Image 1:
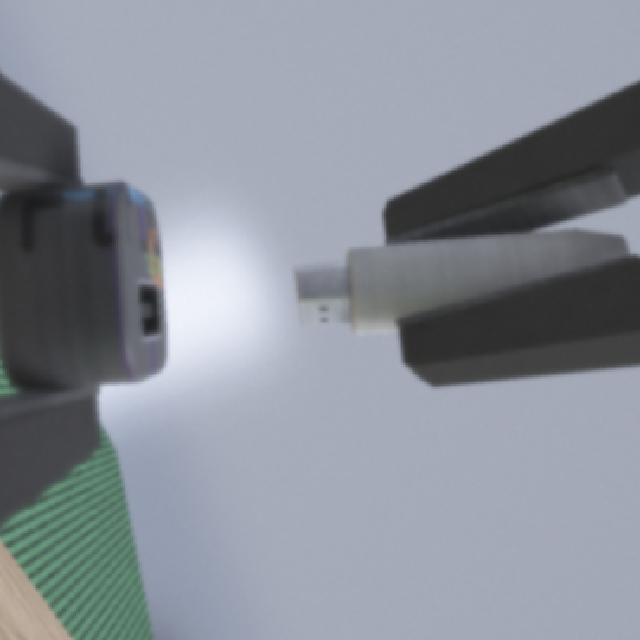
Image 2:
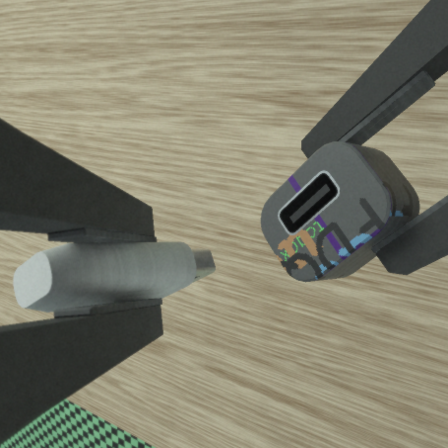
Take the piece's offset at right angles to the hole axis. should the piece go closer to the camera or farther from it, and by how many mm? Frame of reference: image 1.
closer to the camera, 27 mm
